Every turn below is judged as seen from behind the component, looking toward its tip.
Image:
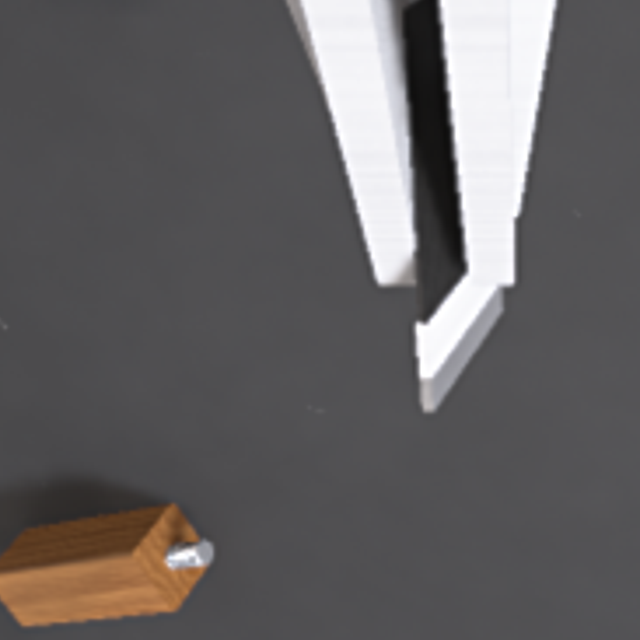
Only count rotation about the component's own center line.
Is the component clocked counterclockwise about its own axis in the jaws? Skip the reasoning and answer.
No
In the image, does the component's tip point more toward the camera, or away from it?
Away
